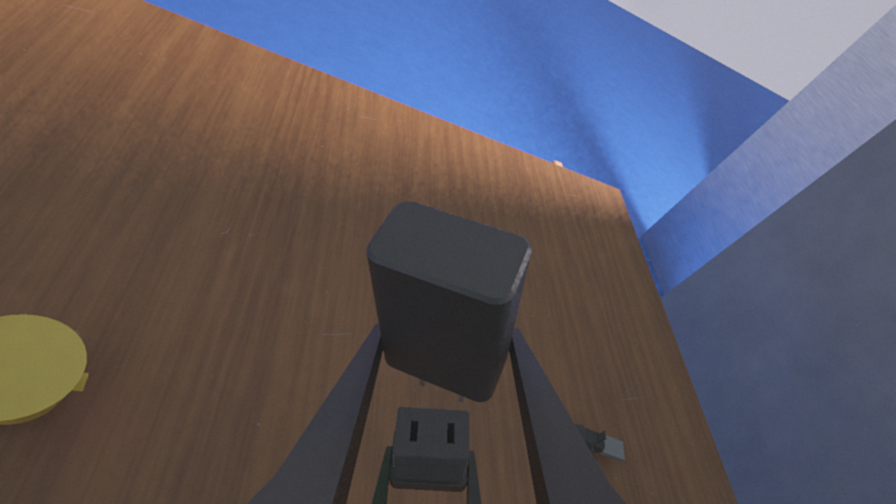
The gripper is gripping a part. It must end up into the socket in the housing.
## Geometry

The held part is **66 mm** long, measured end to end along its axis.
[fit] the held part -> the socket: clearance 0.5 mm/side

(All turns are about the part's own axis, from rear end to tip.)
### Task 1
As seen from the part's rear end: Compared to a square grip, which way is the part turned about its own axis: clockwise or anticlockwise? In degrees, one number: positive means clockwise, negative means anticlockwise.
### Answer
21
